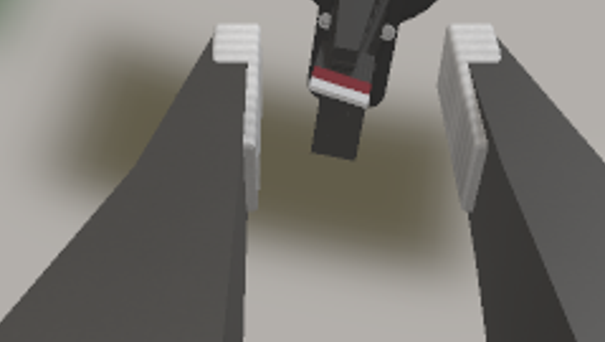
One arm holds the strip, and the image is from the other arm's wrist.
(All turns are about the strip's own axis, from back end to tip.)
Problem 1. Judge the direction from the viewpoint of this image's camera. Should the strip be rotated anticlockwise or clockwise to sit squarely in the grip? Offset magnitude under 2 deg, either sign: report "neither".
Anticlockwise
